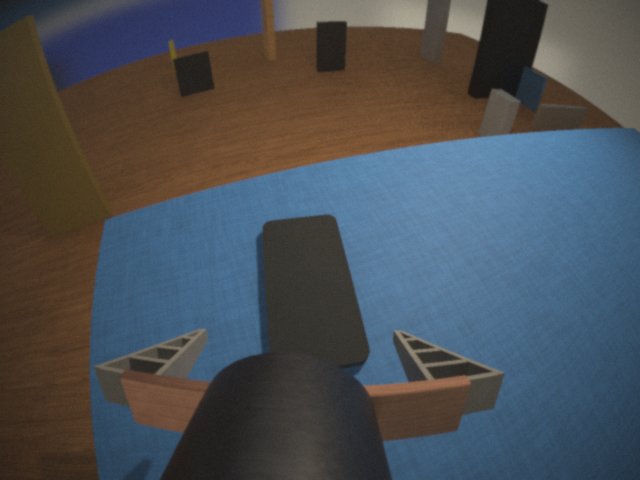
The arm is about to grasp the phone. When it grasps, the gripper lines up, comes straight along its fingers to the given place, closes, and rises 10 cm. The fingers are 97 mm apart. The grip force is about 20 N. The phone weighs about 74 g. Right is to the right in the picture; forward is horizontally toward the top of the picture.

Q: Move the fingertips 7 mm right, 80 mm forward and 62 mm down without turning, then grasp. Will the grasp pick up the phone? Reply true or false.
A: false
